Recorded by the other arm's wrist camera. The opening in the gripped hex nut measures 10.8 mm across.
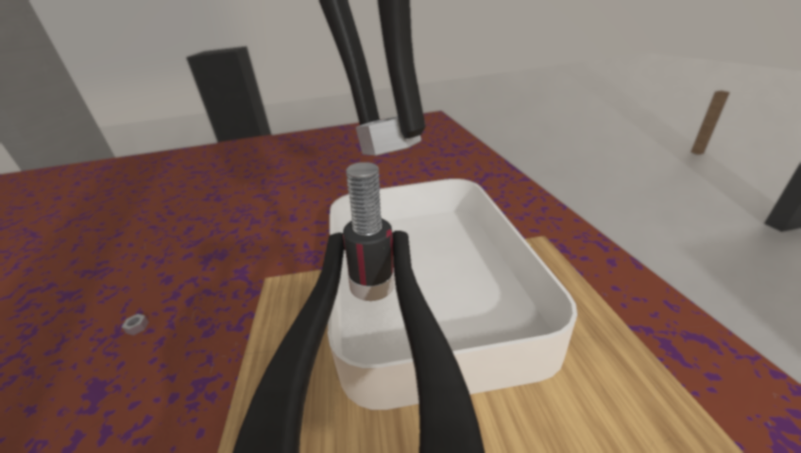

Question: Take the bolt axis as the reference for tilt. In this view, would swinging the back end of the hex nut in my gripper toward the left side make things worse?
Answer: Yes

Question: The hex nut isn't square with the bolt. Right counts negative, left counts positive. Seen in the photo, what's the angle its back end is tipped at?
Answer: 10°

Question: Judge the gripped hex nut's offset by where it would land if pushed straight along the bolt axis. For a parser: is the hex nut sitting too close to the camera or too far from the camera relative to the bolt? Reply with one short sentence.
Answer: It is too far from the camera.

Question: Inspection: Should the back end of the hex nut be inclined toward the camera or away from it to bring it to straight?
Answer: The back end should be inclined 14° toward the camera.

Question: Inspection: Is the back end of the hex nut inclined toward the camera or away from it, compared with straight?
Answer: The back end is inclined 14° away from the camera.

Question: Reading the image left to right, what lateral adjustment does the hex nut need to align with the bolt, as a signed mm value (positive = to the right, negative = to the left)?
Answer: -9.3 mm

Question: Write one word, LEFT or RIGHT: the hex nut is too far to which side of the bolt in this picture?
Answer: RIGHT

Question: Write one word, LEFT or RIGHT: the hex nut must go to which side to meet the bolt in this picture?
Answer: LEFT
